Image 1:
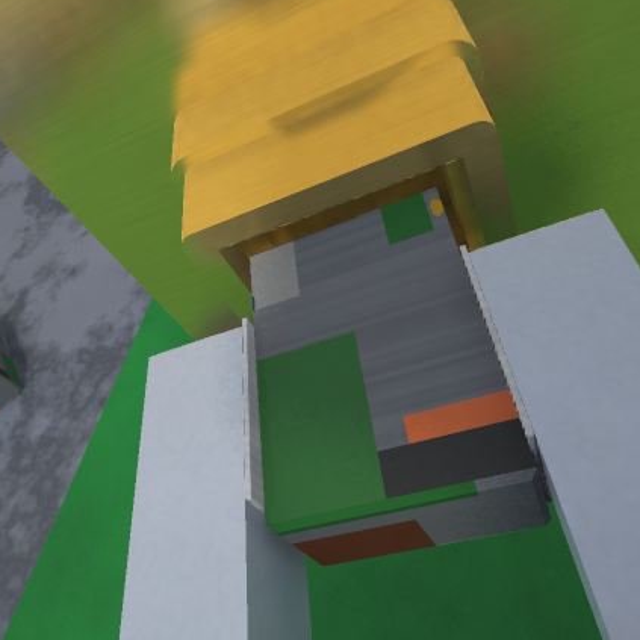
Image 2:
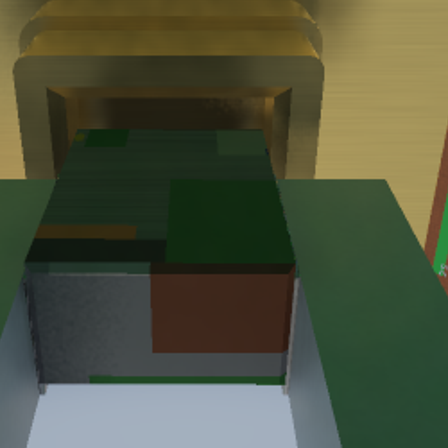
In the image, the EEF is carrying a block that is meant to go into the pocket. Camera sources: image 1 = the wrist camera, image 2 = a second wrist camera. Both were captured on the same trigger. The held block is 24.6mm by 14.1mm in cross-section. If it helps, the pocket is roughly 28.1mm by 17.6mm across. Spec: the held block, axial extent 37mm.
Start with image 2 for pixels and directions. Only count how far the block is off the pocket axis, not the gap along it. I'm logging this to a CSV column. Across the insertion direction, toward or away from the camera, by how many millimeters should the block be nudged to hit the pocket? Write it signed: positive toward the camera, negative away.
1.6

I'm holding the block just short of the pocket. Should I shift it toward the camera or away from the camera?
I should shift it toward the camera.
